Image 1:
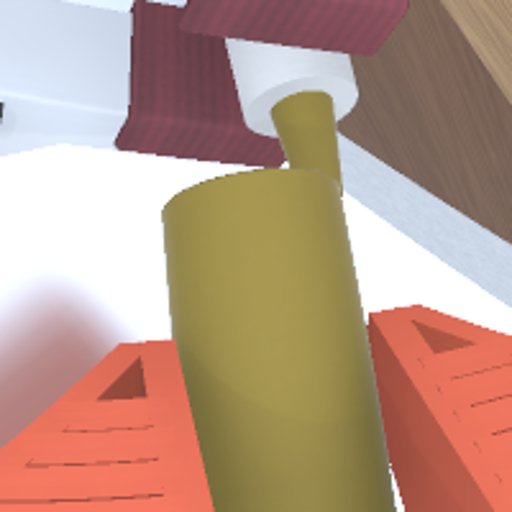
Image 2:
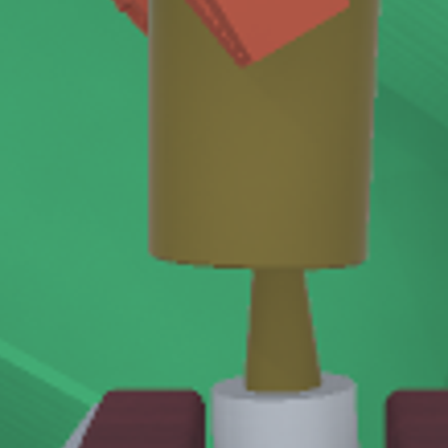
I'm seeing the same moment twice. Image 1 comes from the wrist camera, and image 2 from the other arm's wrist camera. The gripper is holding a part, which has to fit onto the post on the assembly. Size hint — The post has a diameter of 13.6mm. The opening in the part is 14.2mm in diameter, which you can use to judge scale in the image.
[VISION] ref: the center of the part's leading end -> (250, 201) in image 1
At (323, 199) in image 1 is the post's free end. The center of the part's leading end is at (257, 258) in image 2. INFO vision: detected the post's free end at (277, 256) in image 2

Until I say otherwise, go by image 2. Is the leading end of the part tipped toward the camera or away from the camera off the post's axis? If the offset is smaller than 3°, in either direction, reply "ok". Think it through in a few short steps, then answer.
If it were straight, the part would be seen about 84° from end-on
It's seen about 84° from end-on
Its tail end leans 84 - 84 = 0°
Final answer: ok

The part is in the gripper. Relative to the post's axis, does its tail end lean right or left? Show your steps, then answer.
Leading end at (257, 258)
10 mm back along its center line: (261, 123)
If it were straight, that would be at (251, 123)
The difference has a component of 9.8 px right
At about 13.47 px/mm, that's 9.8 / 13.47 = 0.7 mm
Its tail end leans asin(0.7 / 10) = 4° that way, so its leading end points left
Final answer: Right

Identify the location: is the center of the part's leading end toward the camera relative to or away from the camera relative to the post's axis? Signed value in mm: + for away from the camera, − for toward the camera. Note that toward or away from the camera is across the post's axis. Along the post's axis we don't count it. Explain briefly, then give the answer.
Image 2: leading end at (257, 258), post at (277, 256)
Image 1: leading end at (250, 201), post at (323, 199)
Let g be the gap along the axis, d the offset away from image 2's camera, and s the offset to the right in image 2
s ≈ -1.6 mm
In image 2 it looks -0.1 mm out along the axis: 1.0 g + 0.1 d = -0.1
In image 1 it looks -6.6 mm across the axis (right is positive): 0.88 d - 0.47 s = -6.6
Solving: g = 0.7 mm, d = -8.4 mm
Final answer: -8.4
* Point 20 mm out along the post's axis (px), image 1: (365, 388)
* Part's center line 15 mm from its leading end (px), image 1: (271, 353)
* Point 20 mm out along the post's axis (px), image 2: (266, 3)
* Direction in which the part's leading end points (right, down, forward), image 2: [-0.03, 0.97, 0.26]
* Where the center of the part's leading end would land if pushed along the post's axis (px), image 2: (258, 267)
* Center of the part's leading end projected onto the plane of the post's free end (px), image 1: (249, 194)
